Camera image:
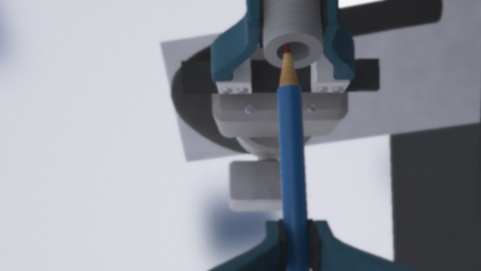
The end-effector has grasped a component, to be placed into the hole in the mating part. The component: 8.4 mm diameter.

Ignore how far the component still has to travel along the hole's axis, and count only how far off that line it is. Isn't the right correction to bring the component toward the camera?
No

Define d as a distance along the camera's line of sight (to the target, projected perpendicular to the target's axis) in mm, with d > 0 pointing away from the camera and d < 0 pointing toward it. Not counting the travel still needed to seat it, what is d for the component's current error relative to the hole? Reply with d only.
-7

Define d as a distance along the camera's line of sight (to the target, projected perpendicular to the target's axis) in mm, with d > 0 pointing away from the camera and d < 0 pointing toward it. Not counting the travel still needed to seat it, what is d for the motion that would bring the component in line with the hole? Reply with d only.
7

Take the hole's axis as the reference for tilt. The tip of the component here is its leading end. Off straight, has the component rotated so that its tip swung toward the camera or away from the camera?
Toward the camera

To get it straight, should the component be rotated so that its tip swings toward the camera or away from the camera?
Away from the camera

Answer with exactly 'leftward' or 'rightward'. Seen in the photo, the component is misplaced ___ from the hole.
leftward

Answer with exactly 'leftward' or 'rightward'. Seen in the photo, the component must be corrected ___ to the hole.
rightward
